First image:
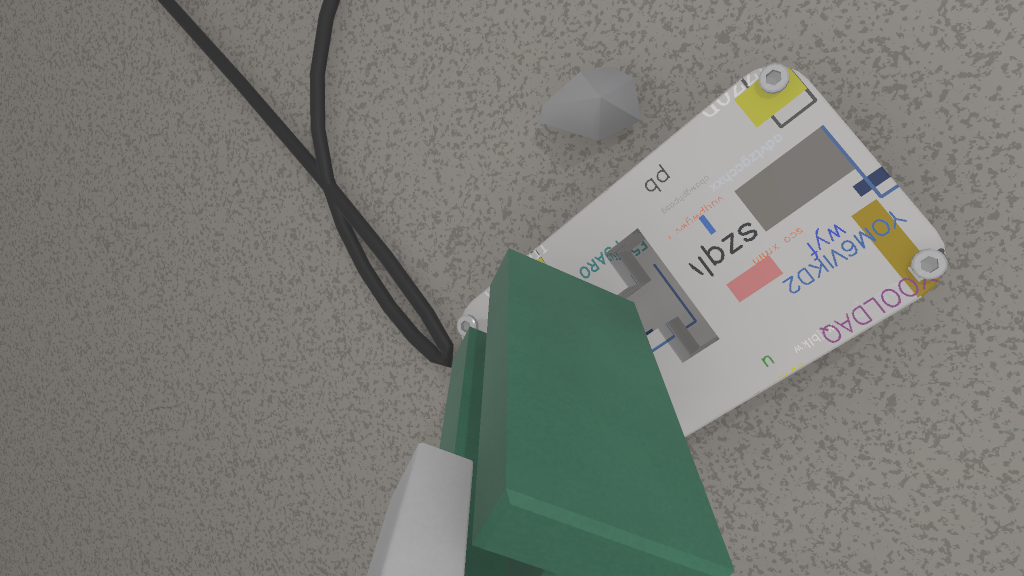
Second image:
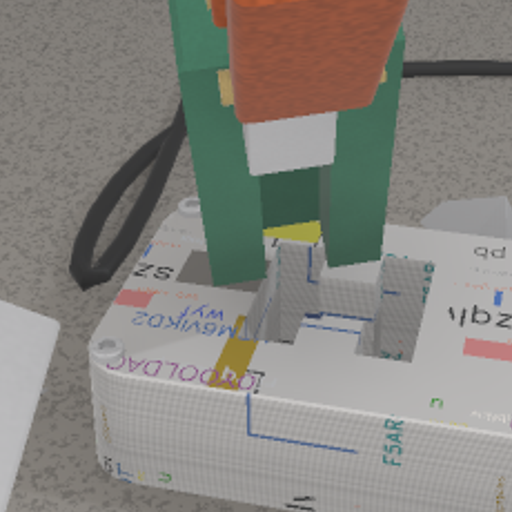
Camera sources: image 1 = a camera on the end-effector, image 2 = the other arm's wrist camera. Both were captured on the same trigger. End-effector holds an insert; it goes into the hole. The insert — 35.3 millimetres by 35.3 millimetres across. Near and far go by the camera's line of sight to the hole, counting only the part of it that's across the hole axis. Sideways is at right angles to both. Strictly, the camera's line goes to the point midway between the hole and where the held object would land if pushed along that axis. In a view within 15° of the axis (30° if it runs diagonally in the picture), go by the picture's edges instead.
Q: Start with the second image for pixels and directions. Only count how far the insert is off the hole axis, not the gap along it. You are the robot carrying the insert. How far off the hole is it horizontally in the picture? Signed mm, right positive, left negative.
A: -12.3 mm
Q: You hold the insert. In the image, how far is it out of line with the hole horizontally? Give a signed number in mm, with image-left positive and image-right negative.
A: +12.3 mm
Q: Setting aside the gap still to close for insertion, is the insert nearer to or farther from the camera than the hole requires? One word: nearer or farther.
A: farther
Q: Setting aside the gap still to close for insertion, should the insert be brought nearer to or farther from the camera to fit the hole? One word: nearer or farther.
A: nearer
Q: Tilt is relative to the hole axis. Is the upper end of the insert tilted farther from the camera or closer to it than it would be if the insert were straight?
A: closer
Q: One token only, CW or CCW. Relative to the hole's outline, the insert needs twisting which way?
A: CW
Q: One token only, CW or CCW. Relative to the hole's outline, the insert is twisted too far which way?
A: CCW
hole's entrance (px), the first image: [624, 320]
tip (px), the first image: [541, 329]
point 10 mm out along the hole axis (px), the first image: [613, 325]
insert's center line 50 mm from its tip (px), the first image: [552, 455]
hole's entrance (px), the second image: [341, 297]
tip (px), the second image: [284, 200]
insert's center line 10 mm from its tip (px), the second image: [283, 179]
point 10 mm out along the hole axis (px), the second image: [341, 258]
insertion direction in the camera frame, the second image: [-0.01, 0.91, 0.42]
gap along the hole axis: 16.2 mm
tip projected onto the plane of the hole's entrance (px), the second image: [284, 263]
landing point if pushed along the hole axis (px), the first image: [564, 321]
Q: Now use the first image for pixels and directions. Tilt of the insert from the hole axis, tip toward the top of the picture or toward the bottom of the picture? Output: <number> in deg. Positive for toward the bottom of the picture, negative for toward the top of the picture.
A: -29
